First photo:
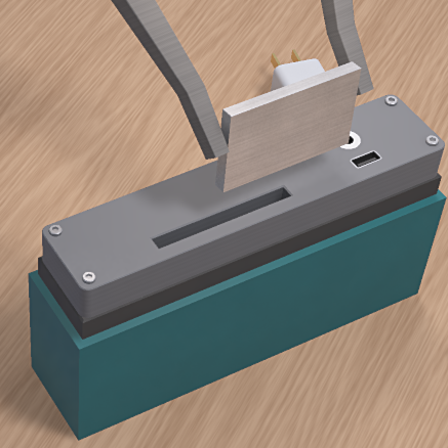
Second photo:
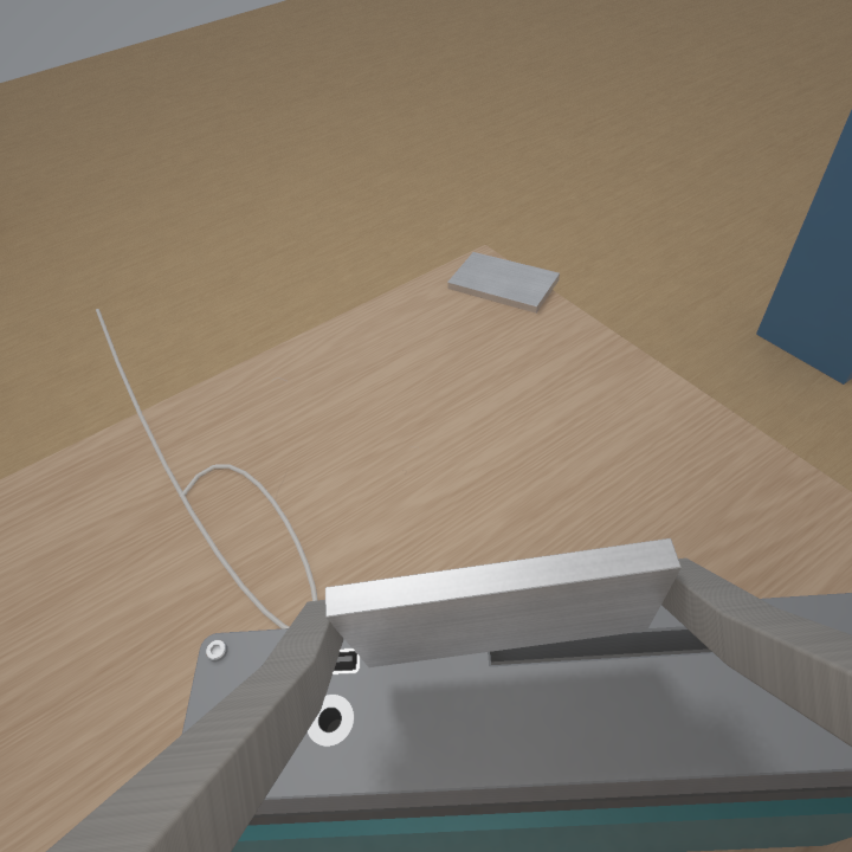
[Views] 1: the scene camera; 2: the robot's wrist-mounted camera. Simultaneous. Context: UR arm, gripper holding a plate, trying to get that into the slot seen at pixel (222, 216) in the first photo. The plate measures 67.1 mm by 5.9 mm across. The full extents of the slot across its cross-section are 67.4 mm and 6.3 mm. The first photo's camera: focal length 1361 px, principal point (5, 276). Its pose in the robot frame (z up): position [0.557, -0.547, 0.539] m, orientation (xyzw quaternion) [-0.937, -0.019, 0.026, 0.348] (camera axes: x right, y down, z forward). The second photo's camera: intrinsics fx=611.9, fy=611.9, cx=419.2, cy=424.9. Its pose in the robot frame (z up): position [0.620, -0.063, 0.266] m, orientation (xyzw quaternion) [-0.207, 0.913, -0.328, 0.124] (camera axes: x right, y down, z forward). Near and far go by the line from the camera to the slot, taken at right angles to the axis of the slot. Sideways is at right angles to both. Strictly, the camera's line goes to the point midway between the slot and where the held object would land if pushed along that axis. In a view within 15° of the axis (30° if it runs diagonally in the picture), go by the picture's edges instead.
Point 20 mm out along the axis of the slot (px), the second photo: (631, 612)

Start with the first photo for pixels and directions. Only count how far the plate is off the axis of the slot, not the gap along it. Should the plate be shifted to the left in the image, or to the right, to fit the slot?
It should be shifted to the left.

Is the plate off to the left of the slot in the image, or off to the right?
It's off to the right.

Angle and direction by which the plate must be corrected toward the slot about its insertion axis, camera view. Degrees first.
3° clockwise
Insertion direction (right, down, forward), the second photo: [0.09, 0.65, 0.75]
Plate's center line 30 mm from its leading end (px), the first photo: (290, 107)

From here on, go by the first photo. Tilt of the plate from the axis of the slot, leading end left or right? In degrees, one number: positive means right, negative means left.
1

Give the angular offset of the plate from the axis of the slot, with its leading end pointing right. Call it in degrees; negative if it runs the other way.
1
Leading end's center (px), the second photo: (503, 637)
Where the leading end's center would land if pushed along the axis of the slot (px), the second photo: (503, 660)

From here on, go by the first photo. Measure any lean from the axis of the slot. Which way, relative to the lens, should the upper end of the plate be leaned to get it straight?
Toward the lens

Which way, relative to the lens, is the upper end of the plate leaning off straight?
Away from the lens
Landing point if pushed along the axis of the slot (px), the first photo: (278, 189)
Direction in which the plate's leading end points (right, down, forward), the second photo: [0.14, 0.57, 0.81]

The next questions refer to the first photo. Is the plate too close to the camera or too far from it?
Too far

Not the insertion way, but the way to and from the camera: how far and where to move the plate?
20.9 mm closer to the camera
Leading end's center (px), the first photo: (282, 164)
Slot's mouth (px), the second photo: (618, 644)
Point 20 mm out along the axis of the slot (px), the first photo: (226, 184)

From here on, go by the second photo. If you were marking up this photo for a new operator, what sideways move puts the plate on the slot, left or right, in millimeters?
Right, 27.4 mm
